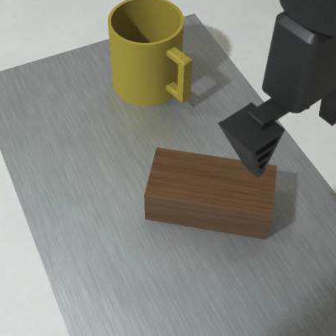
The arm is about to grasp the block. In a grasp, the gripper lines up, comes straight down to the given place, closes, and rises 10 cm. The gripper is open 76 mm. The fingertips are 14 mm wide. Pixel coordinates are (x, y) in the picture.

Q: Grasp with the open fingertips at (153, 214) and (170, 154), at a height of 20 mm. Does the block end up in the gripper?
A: Yes
